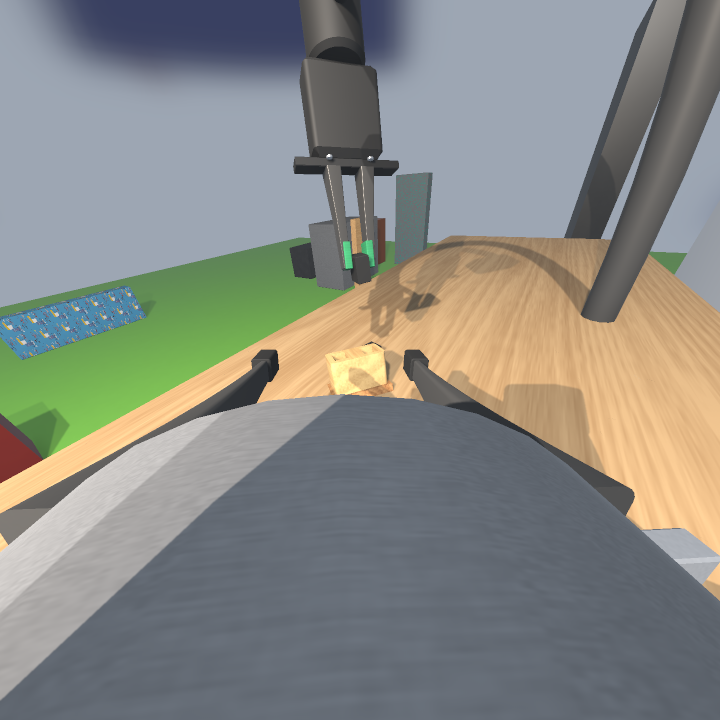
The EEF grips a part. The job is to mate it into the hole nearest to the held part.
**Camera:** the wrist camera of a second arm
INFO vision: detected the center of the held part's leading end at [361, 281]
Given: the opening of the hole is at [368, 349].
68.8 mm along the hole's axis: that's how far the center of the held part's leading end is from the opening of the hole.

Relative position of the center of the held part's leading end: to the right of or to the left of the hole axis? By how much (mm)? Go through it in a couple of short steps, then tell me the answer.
Leading end at [361, 281], hole at [368, 349]
Gap along the axis ≈ 68.8 mm
Pushed straight in, it lands at [370, 350]
Its miss has a component of 1.4 px to the right
Scale that way ≈ 0.97 px/mm
Offset = 1.4 / 0.97 = 1.4 mm
Answer: 1.4 mm right

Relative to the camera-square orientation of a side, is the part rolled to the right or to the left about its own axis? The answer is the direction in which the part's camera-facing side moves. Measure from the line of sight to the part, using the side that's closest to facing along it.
Right

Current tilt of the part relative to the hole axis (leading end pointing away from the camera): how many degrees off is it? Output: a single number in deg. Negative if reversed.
11

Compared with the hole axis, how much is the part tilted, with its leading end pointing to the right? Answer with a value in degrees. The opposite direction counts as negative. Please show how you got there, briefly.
Leading end at [361, 281]
20 mm back along its center line: [358, 258]
If it were straight, that would be at [358, 257]
The difference has a component of 0.5 px to the left
At about 1.13 px/mm, that's 0.5 / 1.13 = 0.4 mm
Its back end leans asin(0.4 / 20) = 1° that way, so its leading end points to the right
Answer: 1

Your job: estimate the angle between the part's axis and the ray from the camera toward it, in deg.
75

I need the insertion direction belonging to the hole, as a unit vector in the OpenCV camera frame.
[0.13, 0.92, 0.37]

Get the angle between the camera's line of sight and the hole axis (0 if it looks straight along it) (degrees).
71

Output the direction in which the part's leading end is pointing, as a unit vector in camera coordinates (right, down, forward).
[0.14, 0.84, 0.53]

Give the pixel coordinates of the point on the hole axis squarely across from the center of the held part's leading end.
[360, 280]
